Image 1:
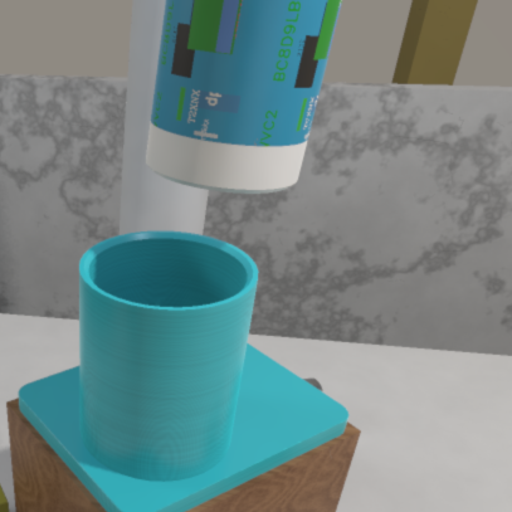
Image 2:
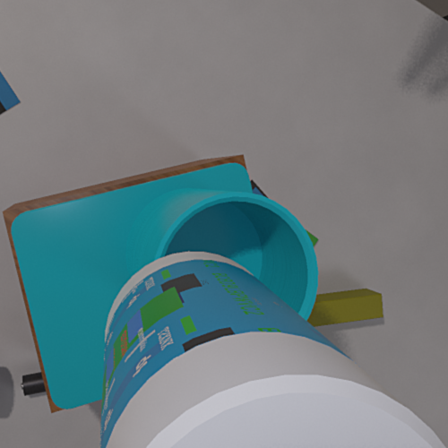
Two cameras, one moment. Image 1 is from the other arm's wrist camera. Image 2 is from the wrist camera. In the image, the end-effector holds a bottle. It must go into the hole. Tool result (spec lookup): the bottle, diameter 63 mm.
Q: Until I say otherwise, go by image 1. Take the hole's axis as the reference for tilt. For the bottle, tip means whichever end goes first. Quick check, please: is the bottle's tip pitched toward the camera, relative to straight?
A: Yes
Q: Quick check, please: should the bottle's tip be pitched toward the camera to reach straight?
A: No
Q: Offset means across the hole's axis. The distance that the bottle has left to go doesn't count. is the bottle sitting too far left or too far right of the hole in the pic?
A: too far right
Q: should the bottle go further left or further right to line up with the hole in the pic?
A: further left
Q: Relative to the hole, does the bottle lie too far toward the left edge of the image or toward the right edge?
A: It lies too far toward the right edge.
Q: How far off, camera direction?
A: 25.9 mm too far from the camera.
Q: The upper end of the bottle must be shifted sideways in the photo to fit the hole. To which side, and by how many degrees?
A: Left, 4°
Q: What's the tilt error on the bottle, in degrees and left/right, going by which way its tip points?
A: 4° left
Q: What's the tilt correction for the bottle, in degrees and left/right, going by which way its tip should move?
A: 4° right
